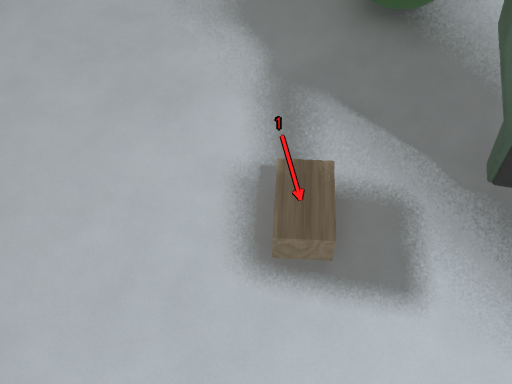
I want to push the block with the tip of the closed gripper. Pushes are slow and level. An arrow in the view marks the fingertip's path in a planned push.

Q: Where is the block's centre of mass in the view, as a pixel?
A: [303, 208]
